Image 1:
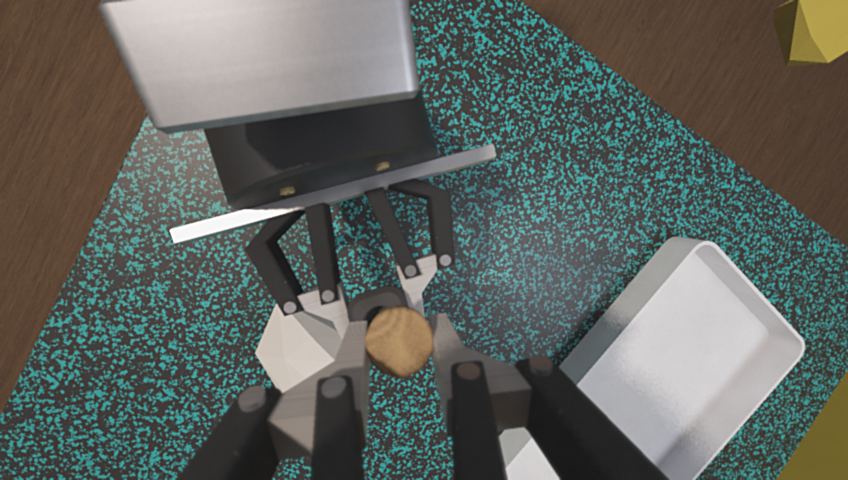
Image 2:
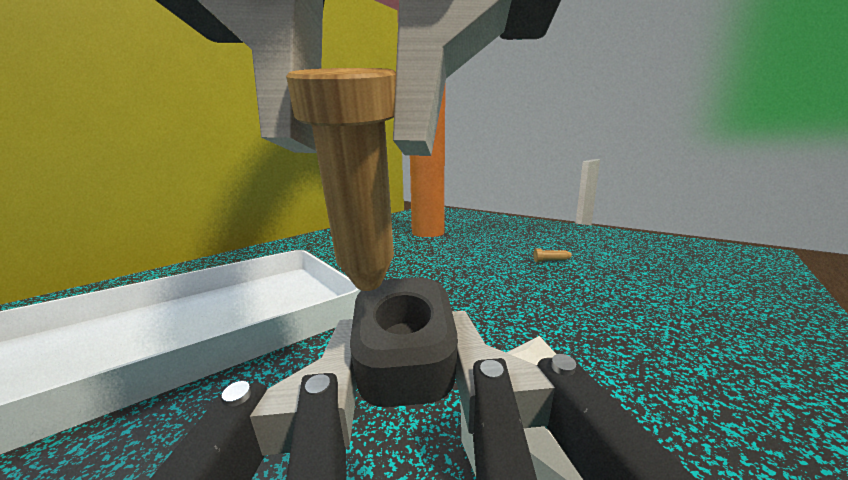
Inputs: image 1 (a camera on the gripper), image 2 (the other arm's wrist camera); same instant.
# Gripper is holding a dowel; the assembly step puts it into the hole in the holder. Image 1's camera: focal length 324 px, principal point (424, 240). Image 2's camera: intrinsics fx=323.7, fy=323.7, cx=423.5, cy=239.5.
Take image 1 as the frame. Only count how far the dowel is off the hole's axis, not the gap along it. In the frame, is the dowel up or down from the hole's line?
It's up from the line in the frame.
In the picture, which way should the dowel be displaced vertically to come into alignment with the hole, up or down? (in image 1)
Down
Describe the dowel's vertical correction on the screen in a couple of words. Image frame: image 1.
Move it down
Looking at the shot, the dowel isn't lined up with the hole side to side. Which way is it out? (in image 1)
Right
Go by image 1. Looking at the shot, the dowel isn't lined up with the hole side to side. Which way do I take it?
Left
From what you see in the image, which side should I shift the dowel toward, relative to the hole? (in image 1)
The left
